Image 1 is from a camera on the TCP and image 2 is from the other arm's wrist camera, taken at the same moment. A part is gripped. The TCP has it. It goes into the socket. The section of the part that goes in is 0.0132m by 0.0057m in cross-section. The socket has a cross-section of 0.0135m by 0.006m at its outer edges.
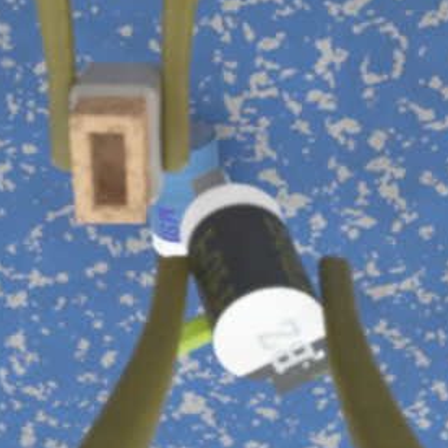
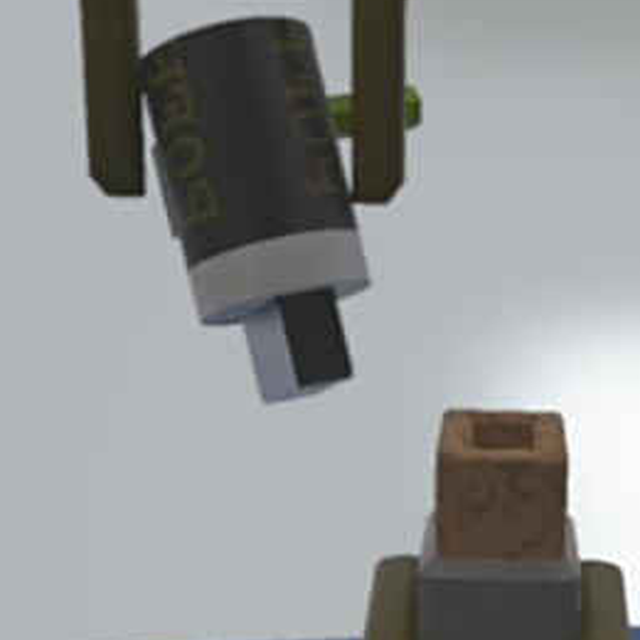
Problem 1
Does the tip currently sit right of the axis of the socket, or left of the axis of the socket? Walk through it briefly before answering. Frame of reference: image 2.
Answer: Tip at (307, 392), socket at (503, 430)
Gap along the axis ≈ 2.5 mm
Pushed straight in, it lands at (307, 417)
Its miss has a component of 195.5 px left
Scale that way ≈ 10.34 px/mm
Offset = 195.5 / 10.34 = 18.9 mm
Final answer: Left

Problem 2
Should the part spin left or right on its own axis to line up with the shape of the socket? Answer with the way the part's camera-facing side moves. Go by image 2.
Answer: Left

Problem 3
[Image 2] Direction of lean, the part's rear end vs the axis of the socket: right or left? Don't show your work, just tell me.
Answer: Left

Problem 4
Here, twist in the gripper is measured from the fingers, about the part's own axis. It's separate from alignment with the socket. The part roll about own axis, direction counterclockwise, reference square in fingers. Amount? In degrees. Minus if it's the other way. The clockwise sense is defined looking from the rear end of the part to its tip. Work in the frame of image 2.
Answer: +23

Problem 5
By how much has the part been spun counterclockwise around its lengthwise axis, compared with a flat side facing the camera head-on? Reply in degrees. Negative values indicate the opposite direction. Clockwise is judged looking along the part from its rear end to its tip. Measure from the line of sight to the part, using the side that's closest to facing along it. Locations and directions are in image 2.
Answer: +17

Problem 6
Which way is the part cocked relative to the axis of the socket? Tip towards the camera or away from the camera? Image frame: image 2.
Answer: Towards

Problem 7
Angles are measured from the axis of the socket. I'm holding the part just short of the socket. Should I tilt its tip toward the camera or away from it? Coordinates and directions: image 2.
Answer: Away from the camera.

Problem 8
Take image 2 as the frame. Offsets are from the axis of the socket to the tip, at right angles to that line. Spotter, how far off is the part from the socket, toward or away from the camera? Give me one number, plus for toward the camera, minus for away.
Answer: -4.7 mm

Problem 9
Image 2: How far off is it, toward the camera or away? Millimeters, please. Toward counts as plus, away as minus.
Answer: -4.7 mm
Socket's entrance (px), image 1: (108, 171)
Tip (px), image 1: (220, 198)
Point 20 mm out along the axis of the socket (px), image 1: (91, 222)
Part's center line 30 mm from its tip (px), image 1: (265, 320)
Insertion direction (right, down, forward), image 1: [-0.01, -0.47, 0.88]
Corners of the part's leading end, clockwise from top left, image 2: (264, 405), (298, 389), (353, 377), (315, 395)
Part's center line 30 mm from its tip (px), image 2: (233, 87)
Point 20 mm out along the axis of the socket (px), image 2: (508, 219)
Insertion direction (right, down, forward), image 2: [-0.03, 0.95, 0.30]
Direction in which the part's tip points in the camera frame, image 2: [0.23, 0.97, 0.06]
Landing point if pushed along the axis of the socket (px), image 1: (221, 191)

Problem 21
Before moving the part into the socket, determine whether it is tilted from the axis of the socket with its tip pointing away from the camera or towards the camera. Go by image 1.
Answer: Towards

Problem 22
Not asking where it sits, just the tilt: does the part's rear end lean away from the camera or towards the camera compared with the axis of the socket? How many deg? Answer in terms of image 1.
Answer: Away, 11 degrees
